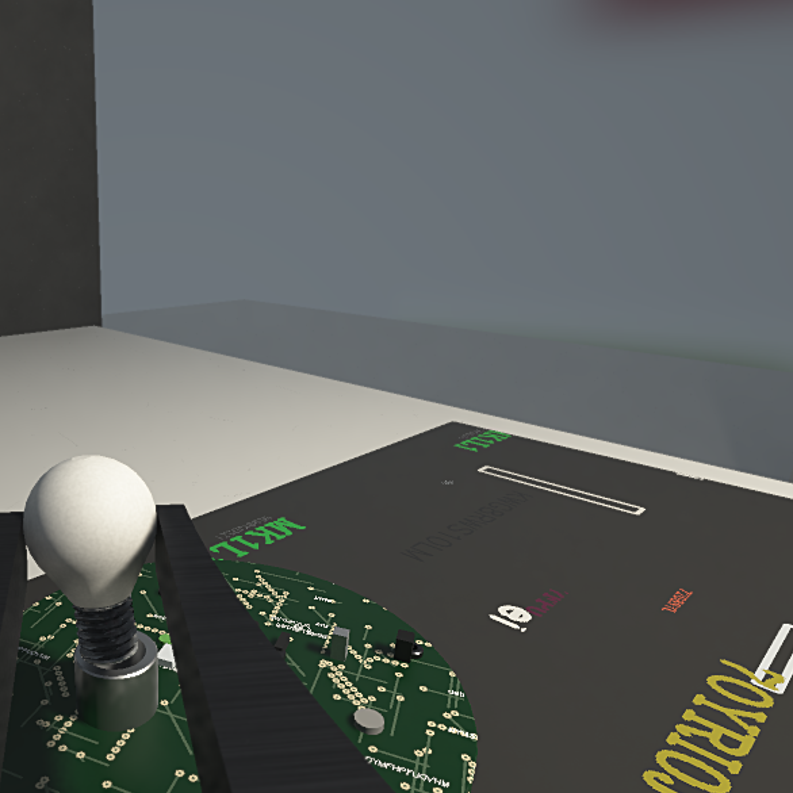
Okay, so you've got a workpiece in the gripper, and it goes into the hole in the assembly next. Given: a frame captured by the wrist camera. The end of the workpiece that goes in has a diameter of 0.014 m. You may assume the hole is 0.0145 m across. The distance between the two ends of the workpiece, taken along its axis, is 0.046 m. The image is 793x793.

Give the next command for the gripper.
Tilt the workpiece's top 6° right and 8° toward the camera, pivoting on its lower end. Shift the workpiece 1.4 mm right and 5.3 mm away from the camera. Then slide it straight in.
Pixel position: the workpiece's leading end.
[109, 651]
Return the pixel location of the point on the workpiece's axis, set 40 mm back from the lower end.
[85, 485]
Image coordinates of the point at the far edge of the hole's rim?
[115, 633]
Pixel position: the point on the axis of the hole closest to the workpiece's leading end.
[115, 637]
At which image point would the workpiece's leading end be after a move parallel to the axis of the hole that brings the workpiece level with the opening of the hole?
[110, 664]
